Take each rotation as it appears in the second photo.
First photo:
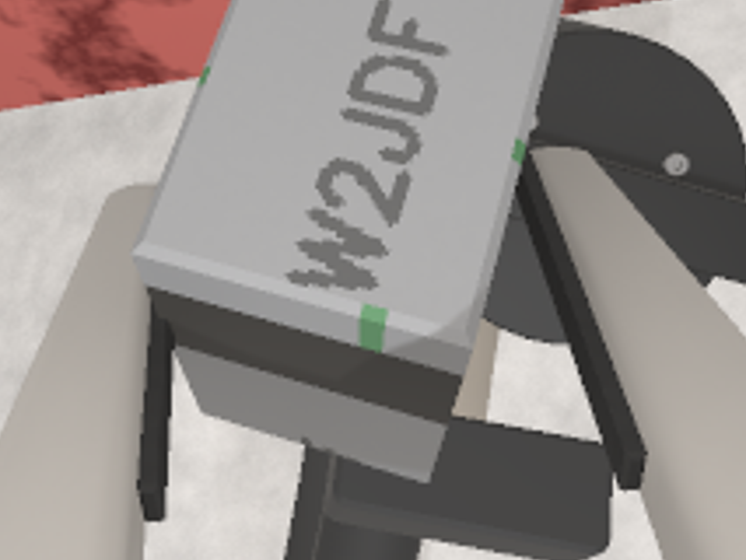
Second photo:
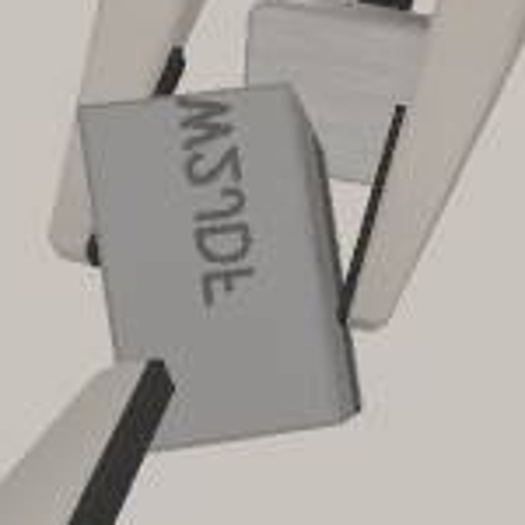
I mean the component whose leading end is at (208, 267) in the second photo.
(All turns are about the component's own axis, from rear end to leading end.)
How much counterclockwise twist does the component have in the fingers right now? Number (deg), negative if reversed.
22
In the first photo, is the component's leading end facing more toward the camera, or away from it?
away
